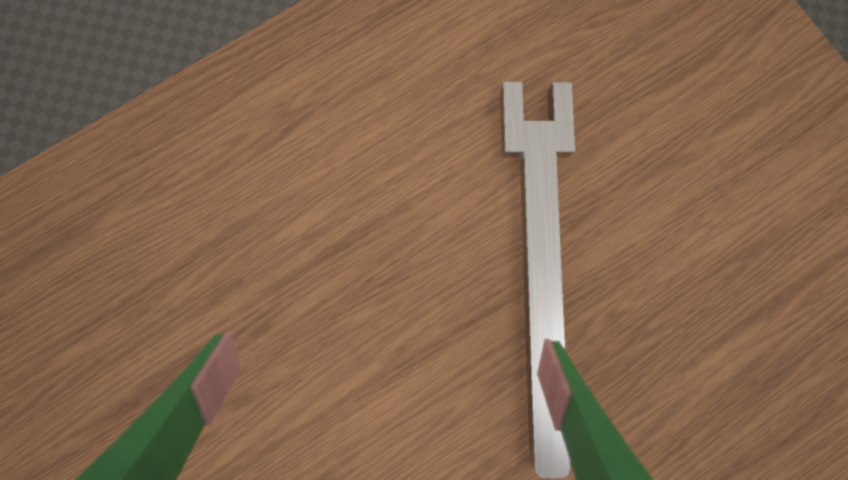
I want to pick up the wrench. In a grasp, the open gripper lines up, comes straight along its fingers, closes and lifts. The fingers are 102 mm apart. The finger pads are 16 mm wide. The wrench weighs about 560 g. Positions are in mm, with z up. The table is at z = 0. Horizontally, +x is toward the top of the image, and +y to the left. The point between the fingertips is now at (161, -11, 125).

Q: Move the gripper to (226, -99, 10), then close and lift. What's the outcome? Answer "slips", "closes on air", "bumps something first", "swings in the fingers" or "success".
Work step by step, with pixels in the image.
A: Open fingertips: (461, 216) and (618, 220)
Their height above the table: 10 mm
Way in: clear.
The fingers overlap it by 9 mm from their tips.
Width at the pads: 20 mm
Once gripped, the pads press on it head-on.
Weight: about 560 g
Center of mass: (541, 251)
The pads can hold that.
Answer: success
